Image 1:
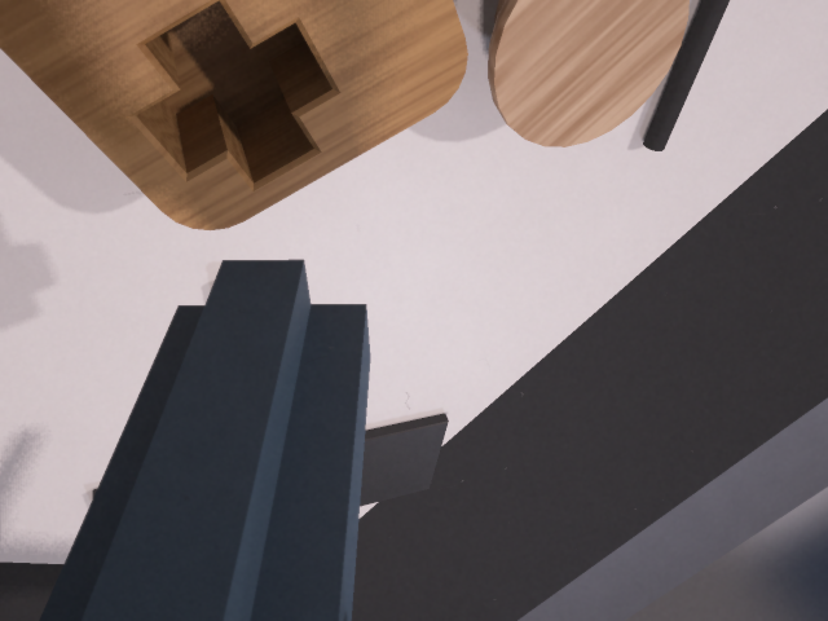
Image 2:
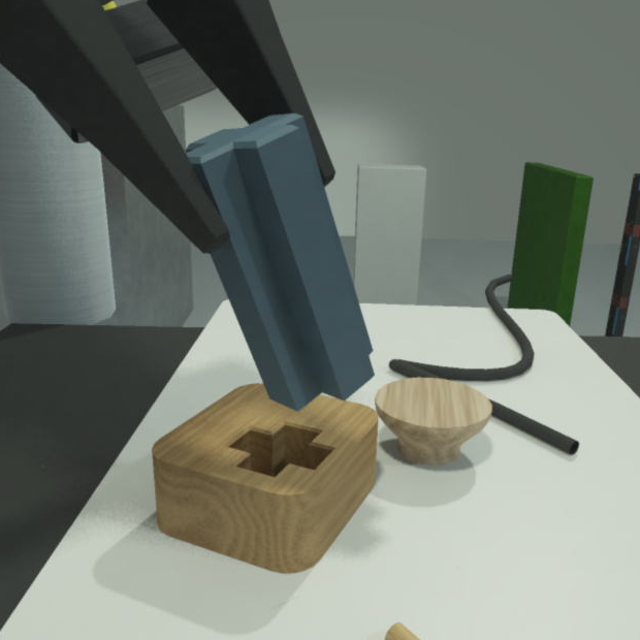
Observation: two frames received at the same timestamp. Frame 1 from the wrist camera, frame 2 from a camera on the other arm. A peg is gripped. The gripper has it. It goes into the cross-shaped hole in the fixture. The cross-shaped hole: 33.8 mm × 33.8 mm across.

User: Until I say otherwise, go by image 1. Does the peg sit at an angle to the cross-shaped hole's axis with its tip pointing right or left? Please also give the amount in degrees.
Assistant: right, 19 degrees
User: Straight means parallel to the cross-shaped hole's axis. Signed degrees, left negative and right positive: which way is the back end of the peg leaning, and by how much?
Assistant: -19°
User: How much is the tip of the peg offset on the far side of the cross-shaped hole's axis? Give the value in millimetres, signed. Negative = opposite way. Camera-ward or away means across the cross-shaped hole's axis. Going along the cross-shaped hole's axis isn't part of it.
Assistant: 24.9
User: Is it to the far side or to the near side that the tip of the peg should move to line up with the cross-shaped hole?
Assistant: near side
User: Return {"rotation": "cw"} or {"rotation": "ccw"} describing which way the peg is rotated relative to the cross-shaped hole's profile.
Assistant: {"rotation": "cw"}
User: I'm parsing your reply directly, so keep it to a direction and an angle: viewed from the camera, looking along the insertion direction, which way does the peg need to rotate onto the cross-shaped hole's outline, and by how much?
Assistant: counterclockwise 23°
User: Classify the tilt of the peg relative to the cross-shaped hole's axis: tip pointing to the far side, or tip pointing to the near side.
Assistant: far side
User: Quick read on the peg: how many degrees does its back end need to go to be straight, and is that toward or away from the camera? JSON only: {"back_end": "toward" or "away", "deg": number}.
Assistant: {"back_end": "away", "deg": 6}
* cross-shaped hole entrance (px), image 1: (239, 104)
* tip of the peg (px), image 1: (279, 328)
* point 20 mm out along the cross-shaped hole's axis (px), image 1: (257, 159)
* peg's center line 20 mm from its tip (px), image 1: (258, 415)
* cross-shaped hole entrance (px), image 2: (279, 446)
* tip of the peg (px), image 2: (323, 377)
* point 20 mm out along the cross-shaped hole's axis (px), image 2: (279, 394)
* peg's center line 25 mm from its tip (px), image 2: (298, 306)
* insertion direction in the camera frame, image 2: [-0.04, 0.94, 0.33]
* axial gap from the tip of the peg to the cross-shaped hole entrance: 35.4 mm
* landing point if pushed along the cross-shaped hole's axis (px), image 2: (321, 479)
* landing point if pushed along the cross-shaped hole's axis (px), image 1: (247, 214)
